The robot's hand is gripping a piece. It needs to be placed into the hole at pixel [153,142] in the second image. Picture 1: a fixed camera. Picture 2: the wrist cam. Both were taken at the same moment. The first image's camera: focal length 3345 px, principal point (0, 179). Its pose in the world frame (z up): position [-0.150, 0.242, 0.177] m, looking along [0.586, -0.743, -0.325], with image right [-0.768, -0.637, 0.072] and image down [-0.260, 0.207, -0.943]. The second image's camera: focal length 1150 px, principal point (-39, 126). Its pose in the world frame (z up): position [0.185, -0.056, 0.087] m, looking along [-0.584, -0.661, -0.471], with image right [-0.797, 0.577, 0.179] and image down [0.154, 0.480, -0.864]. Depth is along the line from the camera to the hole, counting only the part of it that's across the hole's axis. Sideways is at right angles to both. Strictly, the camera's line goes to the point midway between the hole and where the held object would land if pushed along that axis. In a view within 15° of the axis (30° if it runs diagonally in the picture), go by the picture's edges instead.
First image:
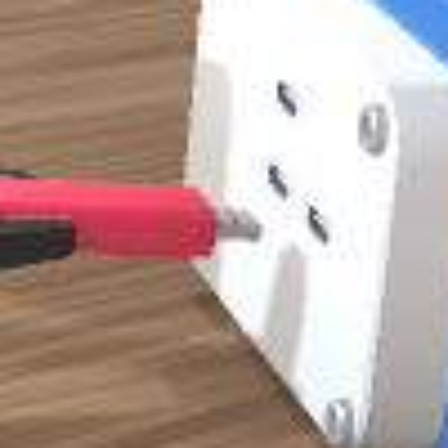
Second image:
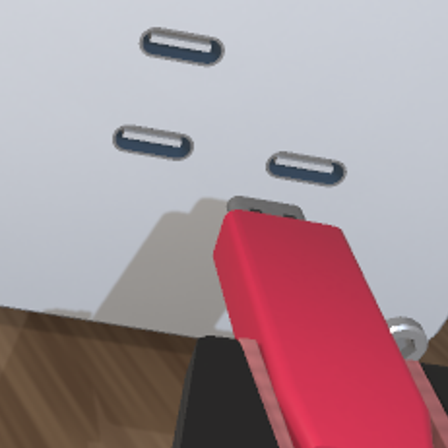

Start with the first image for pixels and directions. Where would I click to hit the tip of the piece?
(254, 224)
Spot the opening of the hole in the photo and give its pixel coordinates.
(278, 181)
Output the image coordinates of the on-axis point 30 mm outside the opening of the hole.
(70, 182)
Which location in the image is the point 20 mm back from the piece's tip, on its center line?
(111, 218)
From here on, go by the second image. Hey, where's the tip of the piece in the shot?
(264, 209)
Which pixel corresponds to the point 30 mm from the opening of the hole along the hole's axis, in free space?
(194, 306)
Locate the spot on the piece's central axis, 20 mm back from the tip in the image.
(303, 316)
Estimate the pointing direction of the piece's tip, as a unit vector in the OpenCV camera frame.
[0.05, -0.43, 0.90]
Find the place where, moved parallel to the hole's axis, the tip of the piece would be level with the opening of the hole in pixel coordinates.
(251, 175)
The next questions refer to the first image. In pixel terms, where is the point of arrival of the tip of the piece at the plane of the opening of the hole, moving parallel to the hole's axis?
(303, 224)
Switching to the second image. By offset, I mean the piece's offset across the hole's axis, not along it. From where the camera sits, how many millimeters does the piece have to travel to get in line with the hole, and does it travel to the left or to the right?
9 mm, to the left
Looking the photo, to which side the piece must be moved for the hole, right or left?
Left
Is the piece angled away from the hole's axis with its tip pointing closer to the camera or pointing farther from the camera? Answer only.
farther
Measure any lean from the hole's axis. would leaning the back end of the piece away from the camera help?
yes
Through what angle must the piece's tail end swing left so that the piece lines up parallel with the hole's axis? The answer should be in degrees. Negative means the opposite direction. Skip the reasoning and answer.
-1
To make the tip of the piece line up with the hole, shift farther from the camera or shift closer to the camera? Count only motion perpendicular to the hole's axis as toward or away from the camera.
closer
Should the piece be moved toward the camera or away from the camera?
toward the camera
